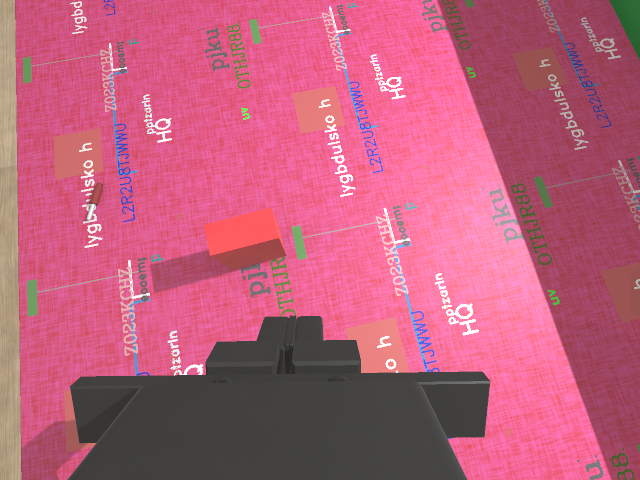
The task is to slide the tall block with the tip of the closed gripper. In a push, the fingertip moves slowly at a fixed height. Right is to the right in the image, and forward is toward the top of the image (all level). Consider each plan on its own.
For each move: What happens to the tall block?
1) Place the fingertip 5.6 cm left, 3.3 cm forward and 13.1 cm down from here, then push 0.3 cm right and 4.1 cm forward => It starts to tip over.
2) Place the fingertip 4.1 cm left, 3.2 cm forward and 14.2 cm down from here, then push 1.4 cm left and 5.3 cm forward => It starts to tip over.
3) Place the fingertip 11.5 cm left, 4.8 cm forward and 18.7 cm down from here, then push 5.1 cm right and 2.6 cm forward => It slides along with almost no turn.
